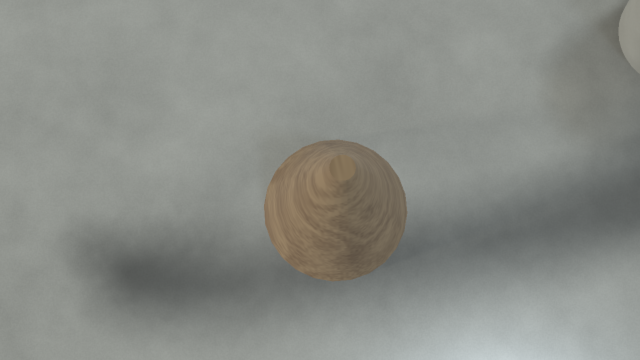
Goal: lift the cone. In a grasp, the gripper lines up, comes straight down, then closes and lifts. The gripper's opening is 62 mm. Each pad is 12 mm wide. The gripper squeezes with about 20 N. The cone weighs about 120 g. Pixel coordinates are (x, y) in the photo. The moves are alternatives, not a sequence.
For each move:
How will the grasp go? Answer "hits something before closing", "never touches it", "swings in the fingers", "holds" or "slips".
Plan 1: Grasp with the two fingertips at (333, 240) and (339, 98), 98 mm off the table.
holds
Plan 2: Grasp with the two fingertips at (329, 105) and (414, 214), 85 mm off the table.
slips
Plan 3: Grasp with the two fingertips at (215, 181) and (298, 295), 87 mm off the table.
never touches it
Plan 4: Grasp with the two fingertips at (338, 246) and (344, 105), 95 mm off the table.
holds
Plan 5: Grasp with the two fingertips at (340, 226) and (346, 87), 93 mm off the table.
holds
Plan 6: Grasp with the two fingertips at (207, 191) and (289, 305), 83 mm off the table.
never touches it
